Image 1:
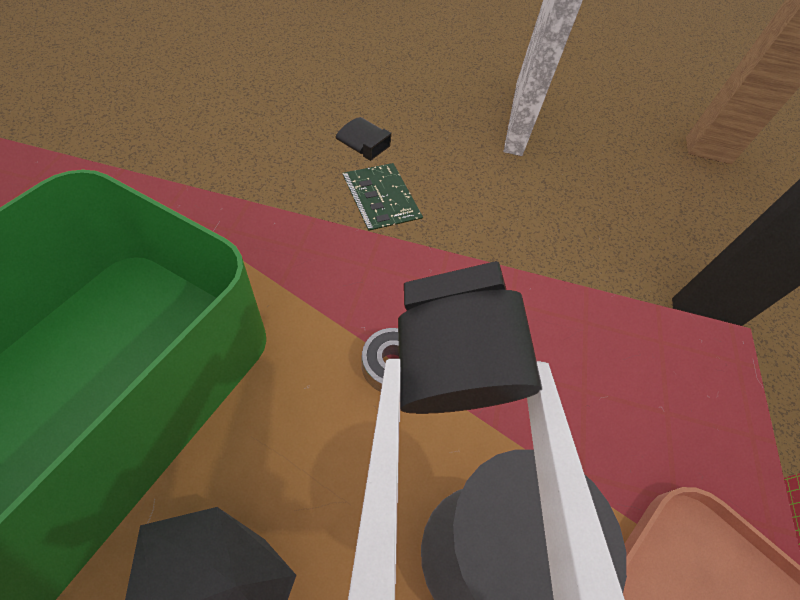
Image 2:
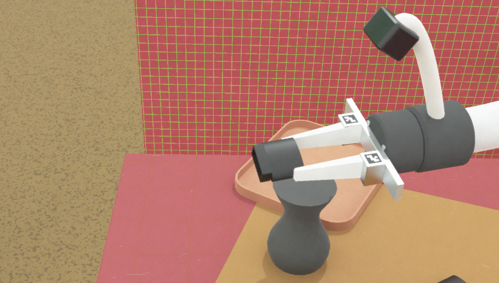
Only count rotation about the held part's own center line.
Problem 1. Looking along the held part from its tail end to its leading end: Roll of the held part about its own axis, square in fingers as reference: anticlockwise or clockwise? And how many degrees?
anticlockwise, 19°
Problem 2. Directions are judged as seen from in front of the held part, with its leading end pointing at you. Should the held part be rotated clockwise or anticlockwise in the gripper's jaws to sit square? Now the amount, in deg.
anticlockwise, 19°
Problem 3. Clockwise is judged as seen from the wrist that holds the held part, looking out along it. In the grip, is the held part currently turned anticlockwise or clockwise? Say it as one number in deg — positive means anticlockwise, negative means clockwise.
19
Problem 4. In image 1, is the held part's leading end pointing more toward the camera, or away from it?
away
